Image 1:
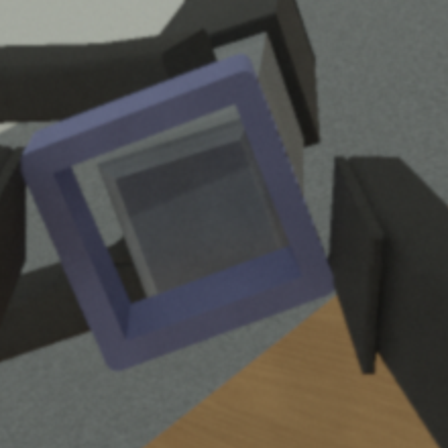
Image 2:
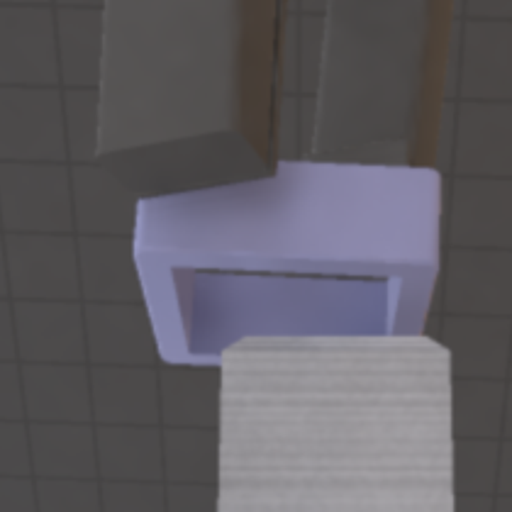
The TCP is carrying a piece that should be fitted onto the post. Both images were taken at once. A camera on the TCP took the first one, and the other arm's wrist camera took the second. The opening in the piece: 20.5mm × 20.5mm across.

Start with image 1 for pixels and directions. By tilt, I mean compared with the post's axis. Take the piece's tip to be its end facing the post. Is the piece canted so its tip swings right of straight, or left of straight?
Left
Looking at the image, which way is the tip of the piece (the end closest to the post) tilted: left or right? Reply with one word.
left
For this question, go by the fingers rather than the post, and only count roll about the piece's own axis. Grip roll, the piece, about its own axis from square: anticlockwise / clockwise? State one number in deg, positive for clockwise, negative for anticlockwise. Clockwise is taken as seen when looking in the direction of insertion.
-23
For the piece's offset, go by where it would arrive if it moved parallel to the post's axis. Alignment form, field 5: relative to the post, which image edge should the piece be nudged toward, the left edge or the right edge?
Right edge
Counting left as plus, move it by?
-3 mm
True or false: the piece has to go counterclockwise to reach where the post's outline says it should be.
False.
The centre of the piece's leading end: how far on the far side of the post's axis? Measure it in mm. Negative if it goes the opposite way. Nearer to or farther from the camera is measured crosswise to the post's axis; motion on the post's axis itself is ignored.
-4
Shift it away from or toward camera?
Away
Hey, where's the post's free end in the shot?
(198,220)
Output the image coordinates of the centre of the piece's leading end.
(180,196)
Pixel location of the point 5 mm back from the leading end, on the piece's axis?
(179,211)
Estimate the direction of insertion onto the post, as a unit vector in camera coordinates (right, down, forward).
[0.10, -0.19, 0.98]
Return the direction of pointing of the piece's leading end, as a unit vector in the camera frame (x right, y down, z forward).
[-0.01, -0.19, 0.98]
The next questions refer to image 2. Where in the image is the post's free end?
(335,360)
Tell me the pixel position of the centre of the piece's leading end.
(287,318)
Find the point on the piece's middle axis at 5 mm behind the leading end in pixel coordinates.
(289,271)
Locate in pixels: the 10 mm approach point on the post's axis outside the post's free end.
(335,262)
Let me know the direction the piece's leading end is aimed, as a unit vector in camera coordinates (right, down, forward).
[-0.04, 0.95, -0.32]
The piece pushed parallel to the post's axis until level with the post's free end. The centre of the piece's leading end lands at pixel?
(286,360)
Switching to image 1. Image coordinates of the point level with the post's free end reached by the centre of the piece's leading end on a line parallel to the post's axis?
(184,185)
